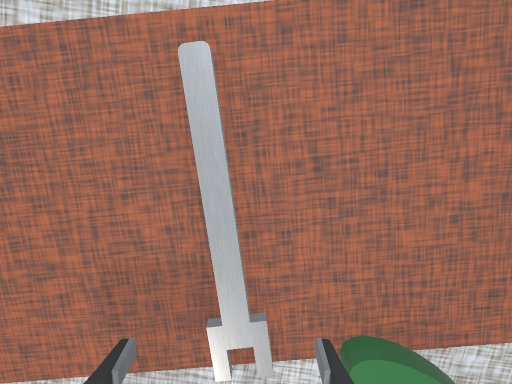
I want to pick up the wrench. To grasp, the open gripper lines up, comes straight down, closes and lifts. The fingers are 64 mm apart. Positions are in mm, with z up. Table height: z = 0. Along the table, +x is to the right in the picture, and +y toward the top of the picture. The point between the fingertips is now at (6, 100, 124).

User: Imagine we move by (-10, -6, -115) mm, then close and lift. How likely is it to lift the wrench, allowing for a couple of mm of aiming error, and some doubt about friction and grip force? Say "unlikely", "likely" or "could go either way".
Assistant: could go either way

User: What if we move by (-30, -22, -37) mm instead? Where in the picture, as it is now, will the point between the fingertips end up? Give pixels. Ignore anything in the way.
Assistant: (168, 336)

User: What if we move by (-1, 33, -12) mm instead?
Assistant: (223, 245)

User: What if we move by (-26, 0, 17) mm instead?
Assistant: (139, 380)

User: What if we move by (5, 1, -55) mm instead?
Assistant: (244, 275)

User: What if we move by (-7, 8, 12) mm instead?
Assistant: (200, 345)

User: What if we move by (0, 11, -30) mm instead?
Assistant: (230, 278)
